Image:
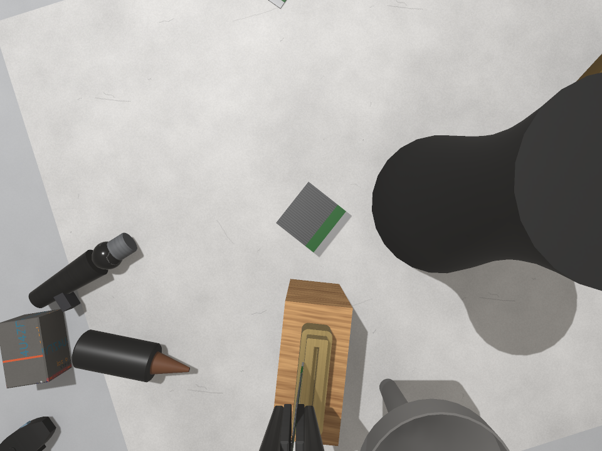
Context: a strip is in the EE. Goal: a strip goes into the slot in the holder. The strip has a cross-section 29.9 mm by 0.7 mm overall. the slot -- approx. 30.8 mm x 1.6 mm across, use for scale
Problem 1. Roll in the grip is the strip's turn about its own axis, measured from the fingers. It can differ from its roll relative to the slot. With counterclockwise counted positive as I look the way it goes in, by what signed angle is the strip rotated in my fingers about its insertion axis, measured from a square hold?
-7°
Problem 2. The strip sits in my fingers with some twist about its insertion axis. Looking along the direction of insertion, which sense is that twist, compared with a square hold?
Clockwise
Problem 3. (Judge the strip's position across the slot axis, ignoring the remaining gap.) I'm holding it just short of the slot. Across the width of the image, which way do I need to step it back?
To the right.
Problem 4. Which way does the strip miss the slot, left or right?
left
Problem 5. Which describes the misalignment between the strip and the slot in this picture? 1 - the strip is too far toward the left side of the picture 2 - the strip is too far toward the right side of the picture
1
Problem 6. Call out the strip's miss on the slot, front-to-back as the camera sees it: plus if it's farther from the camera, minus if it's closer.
+4.1 mm
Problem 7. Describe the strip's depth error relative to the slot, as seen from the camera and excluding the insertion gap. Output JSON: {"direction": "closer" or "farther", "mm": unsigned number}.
{"direction": "farther", "mm": 4.1}
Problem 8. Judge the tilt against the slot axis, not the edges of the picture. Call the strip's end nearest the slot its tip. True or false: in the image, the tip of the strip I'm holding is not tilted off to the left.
True
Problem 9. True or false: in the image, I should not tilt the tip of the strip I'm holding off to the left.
False
